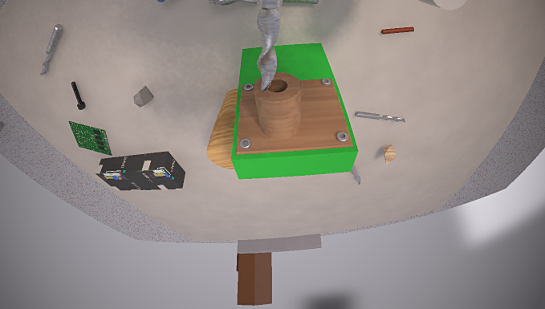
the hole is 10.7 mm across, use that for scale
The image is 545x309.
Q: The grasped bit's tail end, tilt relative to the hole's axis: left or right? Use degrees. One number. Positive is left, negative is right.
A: -7

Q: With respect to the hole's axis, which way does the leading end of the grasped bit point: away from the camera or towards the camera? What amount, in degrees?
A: away, 11 degrees

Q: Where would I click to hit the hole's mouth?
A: (277, 85)

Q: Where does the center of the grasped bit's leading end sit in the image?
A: (265, 85)

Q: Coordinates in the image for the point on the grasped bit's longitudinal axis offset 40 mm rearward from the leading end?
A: (268, 19)

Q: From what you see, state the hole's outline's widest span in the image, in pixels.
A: 21 px

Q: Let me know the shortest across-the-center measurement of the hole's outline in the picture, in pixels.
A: 13 px

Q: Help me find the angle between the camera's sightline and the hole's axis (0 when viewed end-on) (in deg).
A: 51 degrees

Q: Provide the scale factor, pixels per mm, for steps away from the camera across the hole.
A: 1.2

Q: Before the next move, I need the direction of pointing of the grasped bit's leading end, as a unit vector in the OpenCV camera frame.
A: [0.00, 0.46, 0.89]

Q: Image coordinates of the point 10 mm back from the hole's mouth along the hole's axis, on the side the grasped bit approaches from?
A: (275, 69)

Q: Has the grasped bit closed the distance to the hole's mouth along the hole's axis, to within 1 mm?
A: yes

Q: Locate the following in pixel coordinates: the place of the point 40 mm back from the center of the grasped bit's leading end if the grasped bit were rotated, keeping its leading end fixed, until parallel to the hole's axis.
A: (255, 11)

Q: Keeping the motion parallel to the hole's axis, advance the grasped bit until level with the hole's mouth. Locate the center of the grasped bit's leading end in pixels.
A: (265, 86)
